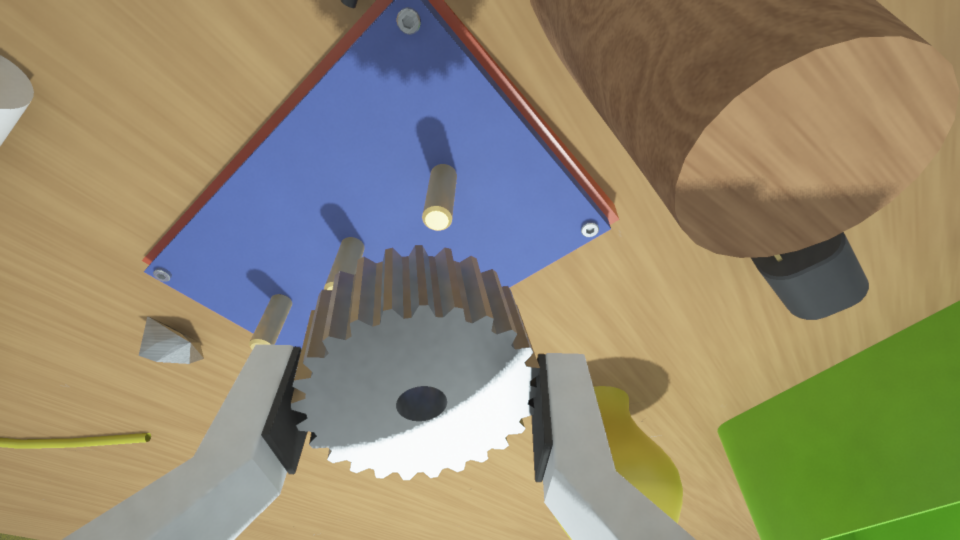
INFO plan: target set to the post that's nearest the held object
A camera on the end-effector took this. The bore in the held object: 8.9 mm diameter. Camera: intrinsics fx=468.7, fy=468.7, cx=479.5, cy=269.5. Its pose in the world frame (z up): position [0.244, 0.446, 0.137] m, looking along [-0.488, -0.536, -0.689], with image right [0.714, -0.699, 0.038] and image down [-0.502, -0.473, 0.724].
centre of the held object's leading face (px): (417, 335)
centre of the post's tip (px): (436, 220)
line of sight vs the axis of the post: 37°
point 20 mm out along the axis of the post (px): (429, 268)
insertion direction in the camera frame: [0.02, -0.67, 0.74]
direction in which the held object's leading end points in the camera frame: [-0.15, -0.54, 0.83]
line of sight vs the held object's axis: 41°
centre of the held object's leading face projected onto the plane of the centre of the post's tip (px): (437, 210)
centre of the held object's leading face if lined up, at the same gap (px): (417, 346)
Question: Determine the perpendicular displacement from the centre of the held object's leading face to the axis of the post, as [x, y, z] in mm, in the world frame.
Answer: [-2.7, -2.3, 0.2]
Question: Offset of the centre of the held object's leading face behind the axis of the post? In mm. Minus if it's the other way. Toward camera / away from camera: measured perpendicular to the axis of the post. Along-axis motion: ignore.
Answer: -4
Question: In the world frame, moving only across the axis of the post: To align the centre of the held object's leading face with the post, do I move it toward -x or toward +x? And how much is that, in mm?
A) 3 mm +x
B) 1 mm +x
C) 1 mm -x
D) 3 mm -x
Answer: D
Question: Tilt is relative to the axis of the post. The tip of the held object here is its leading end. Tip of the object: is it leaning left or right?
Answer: Left.
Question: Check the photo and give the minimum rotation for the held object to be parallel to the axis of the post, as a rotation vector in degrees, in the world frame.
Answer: [0, -14, 1]
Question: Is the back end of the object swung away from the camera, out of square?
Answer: No
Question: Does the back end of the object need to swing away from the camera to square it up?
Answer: Yes
